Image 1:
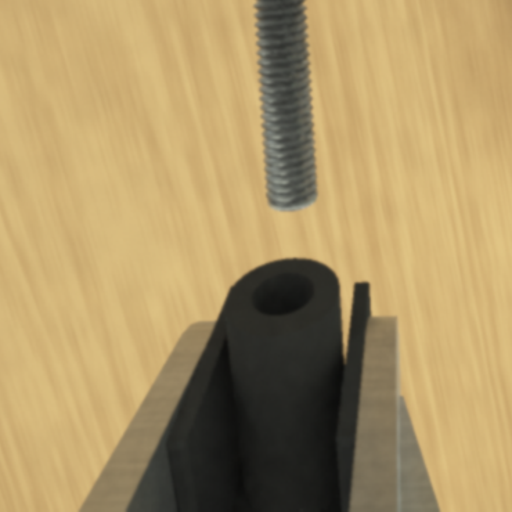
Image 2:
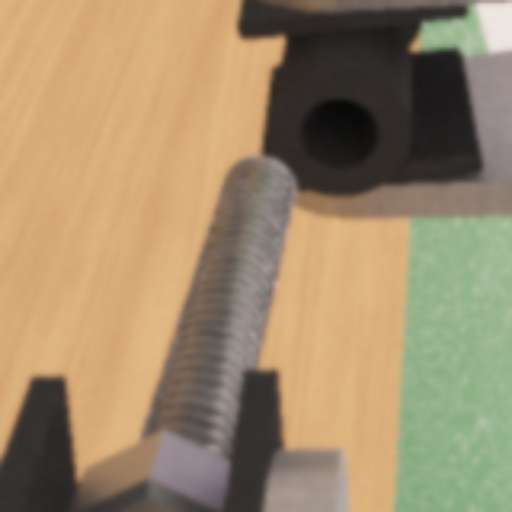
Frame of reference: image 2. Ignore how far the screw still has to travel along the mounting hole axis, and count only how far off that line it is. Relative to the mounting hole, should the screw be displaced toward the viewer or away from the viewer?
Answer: Toward the viewer
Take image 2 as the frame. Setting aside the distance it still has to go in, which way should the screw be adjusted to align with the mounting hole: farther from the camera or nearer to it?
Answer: Nearer
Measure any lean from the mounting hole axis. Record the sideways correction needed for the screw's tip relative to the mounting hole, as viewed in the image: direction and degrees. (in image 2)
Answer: Left, 3°
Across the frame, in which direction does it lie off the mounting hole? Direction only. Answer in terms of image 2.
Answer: left
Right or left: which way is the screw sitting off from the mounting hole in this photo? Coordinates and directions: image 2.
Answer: left
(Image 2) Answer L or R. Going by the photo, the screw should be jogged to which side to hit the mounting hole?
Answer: R
